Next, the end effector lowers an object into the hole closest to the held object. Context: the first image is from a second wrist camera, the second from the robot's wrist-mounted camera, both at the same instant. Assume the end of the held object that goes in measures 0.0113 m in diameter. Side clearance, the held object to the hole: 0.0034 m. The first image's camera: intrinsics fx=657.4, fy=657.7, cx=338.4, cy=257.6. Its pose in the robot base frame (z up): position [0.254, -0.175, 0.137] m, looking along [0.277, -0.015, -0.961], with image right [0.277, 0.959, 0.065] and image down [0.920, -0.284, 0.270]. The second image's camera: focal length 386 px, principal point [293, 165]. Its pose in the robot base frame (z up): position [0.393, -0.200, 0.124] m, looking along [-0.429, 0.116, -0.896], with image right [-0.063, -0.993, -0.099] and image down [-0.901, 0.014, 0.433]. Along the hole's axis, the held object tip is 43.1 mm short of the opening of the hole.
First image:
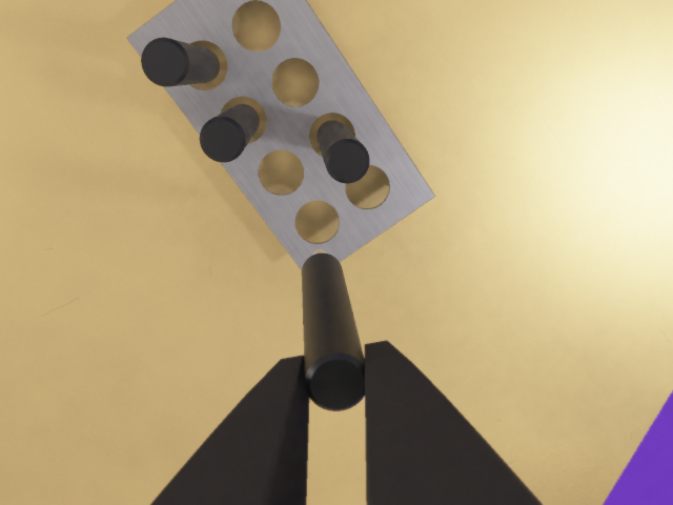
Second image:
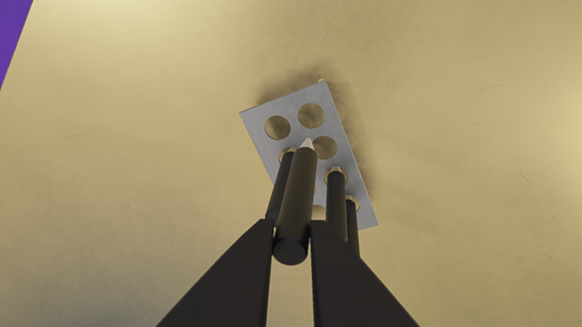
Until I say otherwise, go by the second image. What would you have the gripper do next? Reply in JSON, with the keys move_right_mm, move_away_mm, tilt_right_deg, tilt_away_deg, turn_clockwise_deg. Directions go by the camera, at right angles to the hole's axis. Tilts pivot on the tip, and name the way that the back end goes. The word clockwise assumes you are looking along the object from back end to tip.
{"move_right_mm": -0.9, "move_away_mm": 0.5, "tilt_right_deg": 0, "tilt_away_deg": 0, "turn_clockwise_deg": 0}

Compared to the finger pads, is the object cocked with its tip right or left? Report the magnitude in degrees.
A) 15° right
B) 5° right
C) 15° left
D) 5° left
B
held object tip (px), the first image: [319, 251]
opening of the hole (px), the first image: [317, 222]
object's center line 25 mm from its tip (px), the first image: [322, 272]
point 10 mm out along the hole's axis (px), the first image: [318, 228]
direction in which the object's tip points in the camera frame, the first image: [-0.06, -0.26, 0.96]
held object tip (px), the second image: [308, 139]
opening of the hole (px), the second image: [311, 116]
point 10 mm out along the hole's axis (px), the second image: [310, 121]
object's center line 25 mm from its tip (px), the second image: [305, 157]
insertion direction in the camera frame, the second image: [0.10, -0.43, 0.90]
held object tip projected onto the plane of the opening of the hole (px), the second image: [312, 115]
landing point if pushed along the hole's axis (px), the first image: [315, 224]
